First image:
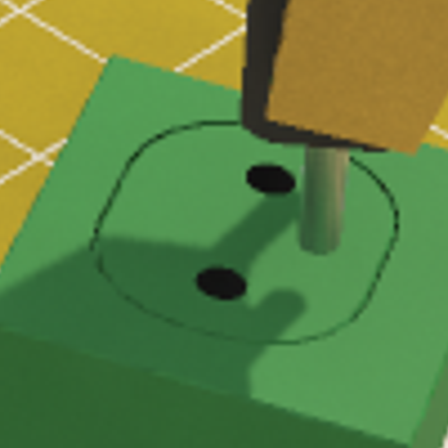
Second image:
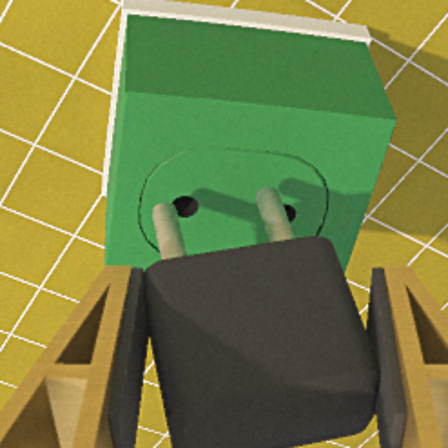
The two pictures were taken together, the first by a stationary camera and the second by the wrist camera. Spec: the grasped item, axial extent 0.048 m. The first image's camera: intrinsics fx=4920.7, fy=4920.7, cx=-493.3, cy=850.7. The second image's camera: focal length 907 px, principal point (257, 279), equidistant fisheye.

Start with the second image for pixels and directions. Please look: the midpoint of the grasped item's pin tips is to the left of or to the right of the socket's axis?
Left
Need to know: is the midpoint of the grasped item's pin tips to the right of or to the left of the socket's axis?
Left
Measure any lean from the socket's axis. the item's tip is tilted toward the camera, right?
yes
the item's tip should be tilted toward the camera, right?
no
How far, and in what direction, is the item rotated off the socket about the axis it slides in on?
10.7 degrees counterclockwise
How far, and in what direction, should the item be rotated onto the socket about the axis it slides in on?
10.7 degrees clockwise
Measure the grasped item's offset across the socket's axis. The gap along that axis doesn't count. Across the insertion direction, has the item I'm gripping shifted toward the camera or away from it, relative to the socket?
It has shifted toward the camera.
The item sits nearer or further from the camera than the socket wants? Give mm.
Nearer, 7.3 mm.
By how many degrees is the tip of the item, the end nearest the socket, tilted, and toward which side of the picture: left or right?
6.8° to the left
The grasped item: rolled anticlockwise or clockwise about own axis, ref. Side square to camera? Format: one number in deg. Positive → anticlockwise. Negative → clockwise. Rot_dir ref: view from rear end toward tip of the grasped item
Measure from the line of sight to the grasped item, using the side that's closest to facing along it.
-10.4
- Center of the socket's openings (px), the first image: (246, 230)
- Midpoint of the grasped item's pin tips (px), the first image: (327, 178)
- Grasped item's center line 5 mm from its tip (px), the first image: (330, 142)
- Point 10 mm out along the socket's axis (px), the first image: (263, 153)
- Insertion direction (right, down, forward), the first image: [-0.06, 0.70, 0.72]
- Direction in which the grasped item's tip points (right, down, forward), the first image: [0.07, 0.62, 0.78]
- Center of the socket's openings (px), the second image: (234, 210)
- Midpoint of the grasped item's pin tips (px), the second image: (215, 201)
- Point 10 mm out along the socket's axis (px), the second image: (238, 245)
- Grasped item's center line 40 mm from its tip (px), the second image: (267, 382)
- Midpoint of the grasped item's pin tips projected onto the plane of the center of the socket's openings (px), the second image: (213, 182)
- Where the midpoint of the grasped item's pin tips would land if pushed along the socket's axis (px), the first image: (317, 220)
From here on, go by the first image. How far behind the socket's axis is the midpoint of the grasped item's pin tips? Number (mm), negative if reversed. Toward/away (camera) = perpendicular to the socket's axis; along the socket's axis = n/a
4.2
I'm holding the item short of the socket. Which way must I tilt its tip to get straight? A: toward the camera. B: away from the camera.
A
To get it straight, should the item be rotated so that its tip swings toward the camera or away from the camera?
Toward the camera
